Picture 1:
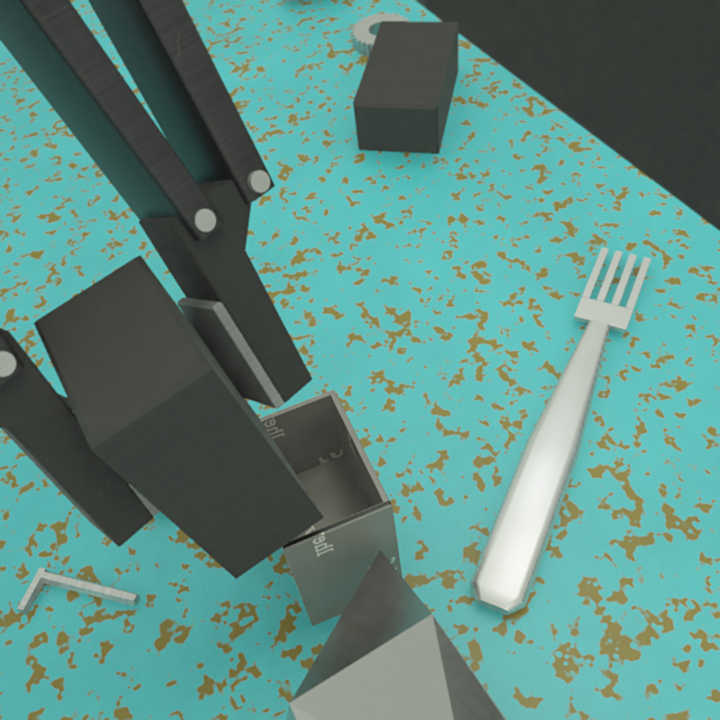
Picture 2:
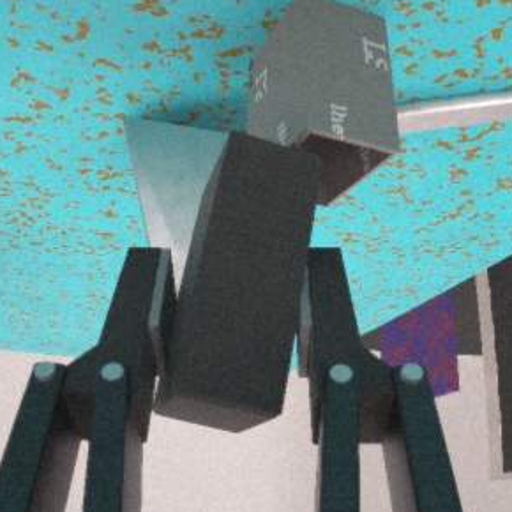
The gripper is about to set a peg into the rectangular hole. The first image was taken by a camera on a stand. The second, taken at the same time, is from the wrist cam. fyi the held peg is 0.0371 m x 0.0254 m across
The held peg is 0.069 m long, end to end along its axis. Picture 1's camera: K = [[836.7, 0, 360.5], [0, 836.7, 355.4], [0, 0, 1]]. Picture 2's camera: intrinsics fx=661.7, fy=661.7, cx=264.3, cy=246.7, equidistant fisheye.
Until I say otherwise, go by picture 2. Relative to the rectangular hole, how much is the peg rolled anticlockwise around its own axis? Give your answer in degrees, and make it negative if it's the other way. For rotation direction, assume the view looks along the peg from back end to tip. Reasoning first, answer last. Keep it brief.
Across its tip, its midline runs from [220, 162] to [297, 185]
Matched to the rectangular hole, that would run from [221, 159] to [295, 187]
So it's rolled about 8° anticlockwise
Answer: +8
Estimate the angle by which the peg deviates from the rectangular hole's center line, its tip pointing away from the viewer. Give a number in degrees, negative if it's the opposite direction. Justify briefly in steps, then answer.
If it were straight, the peg would be seen about 63° from end-on
It's seen about 59° from end-on
Its back end leans 63 - 59 = 4° toward the viewer, so its tip points away from the viewer
Answer: +4
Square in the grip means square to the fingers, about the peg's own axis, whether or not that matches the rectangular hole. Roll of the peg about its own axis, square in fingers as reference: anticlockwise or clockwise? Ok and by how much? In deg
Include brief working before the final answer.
Across its tip, its midline runs from [220, 162] to [297, 185]
Square in the fingers, that would run from [219, 167] to [299, 179]
So it's rolled about 16° clockwise
Answer: Clockwise, 16°
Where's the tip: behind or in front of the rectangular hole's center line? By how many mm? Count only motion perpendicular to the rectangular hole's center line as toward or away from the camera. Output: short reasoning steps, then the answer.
Picture 2: tip at [259, 173], rectangular hole at [319, 172]
Picture 1: tip at [249, 494], rectangular hole at [310, 463]
Let g be the gap along the axis, d the offset away from picture 2's camera, and s the offset to the right in picture 2
s ≈ -17.3 mm
In picture 2 it looks -0.4 mm out along the axis: 0.89 g + 0.46 d + 0.02 s = -0.4
In picture 1 it looks -3.3 mm out along the axis: 0.55 g - 0.69 d + 0.47 s = -3.3
Solving: g = 2.5 mm, d = -5.0 mm
Answer: In front, 5.0 mm
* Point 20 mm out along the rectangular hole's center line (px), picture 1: [298, 420]
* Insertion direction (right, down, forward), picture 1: [0.10, 0.63, 0.77]
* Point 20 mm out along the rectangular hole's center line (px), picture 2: [321, 236]
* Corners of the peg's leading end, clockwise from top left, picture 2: [234, 130], [318, 156], [279, 210], [207, 189]
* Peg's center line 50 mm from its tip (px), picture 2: [224, 342]
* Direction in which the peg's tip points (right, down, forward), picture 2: [0.17, -0.89, 0.41]
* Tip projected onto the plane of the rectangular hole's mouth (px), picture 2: [259, 165]
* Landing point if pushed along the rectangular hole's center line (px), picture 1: [251, 499]
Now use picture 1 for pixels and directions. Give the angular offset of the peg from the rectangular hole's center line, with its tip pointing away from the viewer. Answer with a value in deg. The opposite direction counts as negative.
+1
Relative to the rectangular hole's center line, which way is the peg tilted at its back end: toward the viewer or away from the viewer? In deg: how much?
Toward, 1°
